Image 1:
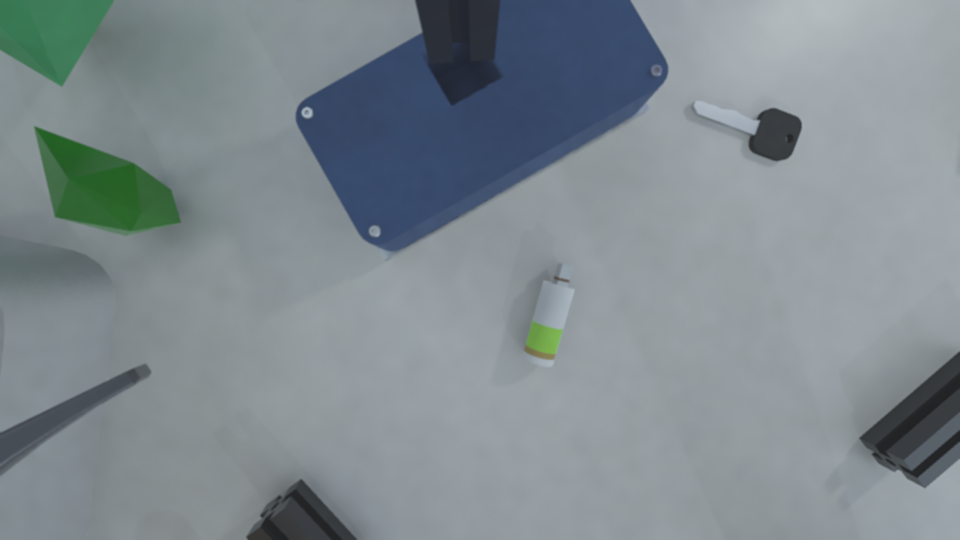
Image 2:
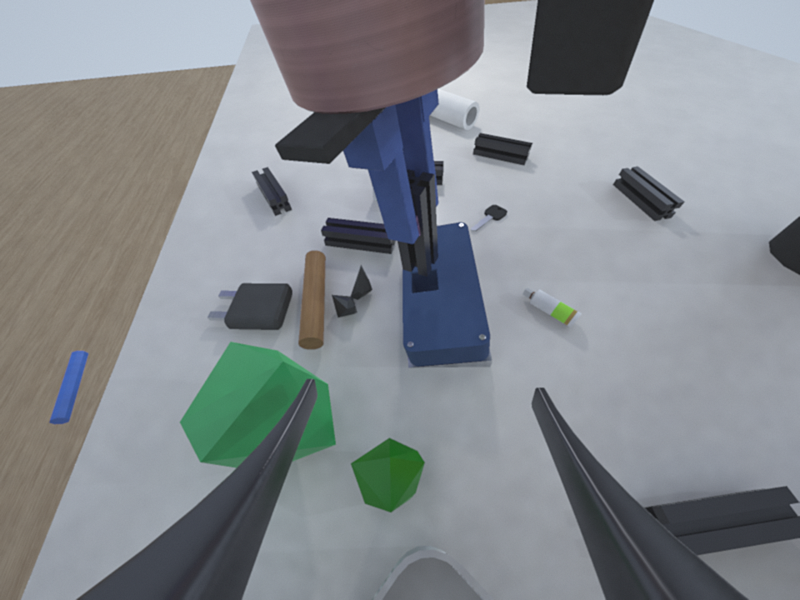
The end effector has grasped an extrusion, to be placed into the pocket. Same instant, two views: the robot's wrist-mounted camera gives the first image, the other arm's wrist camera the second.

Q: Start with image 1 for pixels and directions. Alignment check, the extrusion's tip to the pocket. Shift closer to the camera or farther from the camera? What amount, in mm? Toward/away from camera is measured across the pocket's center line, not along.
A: farther, 0.1 mm
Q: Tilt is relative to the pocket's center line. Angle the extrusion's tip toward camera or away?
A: toward
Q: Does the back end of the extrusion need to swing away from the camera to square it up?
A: Yes
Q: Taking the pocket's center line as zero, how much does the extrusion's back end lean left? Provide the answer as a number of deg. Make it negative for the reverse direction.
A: +0.3
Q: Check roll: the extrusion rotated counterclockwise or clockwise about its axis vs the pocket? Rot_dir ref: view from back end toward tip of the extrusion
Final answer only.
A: clockwise
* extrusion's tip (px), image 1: [460, 28]
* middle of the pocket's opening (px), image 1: [462, 65]
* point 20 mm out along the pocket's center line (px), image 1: [460, 28]
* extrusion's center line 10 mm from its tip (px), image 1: [458, 7]
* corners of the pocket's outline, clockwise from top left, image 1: [422, 55], [472, 26], [501, 76], [451, 105]
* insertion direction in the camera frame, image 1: [0.00, 0.03, 1.00]
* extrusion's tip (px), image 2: [420, 263]
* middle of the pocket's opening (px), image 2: [424, 280]
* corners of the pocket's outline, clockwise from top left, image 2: [411, 273], [436, 269], [438, 289], [411, 292]
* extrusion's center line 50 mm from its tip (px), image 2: [414, 209]
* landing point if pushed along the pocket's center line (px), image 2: [424, 280]
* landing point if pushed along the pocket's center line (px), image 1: [462, 66]
